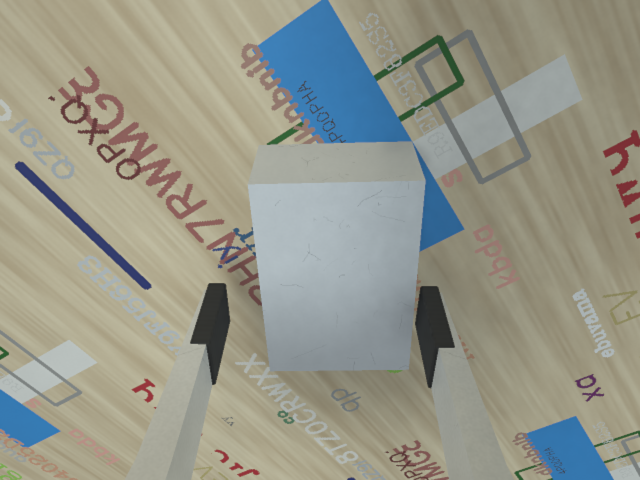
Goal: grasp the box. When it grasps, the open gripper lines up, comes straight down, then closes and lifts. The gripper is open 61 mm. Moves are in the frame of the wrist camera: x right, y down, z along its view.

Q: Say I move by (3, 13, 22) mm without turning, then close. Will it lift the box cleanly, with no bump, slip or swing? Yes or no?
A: Yes

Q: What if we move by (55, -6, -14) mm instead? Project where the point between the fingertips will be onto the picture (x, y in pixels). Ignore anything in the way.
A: (507, 290)

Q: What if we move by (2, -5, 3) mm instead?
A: (328, 286)
